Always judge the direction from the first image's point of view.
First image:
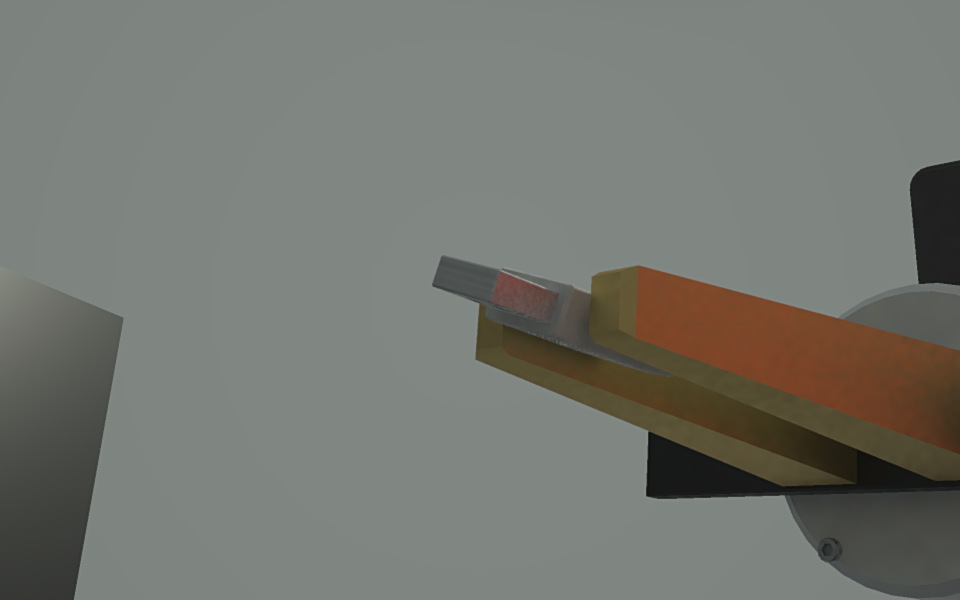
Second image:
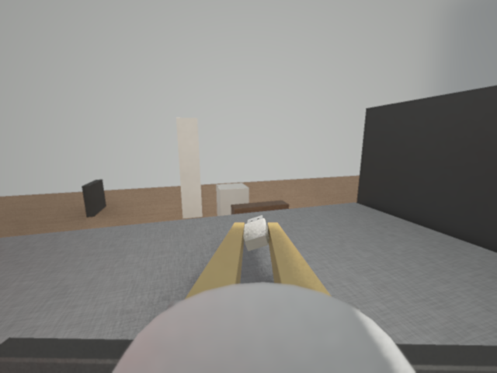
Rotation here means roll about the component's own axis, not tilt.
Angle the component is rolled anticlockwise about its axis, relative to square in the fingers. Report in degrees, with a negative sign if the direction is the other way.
-19

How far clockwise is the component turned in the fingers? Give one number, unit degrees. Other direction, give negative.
+19
